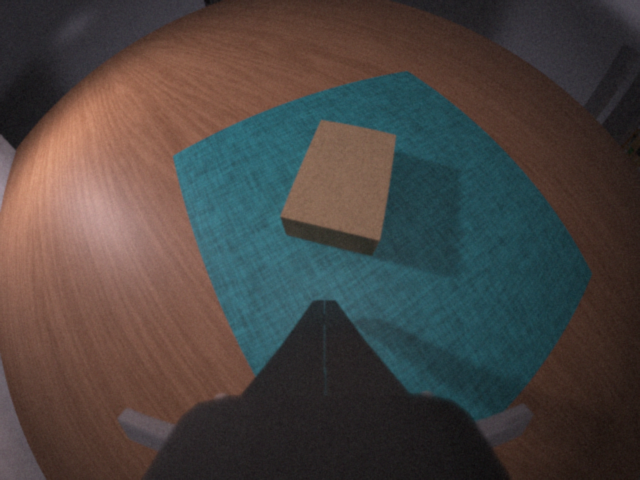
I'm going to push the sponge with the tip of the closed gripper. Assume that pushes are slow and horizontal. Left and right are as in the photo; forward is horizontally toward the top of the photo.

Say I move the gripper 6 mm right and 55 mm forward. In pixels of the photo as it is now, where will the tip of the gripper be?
(332, 218)

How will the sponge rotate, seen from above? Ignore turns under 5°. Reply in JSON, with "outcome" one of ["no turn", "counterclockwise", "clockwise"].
{"outcome": "no turn"}

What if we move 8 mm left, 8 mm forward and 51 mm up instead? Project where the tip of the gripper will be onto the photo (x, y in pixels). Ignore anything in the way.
(304, 262)

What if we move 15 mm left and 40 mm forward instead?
(300, 239)
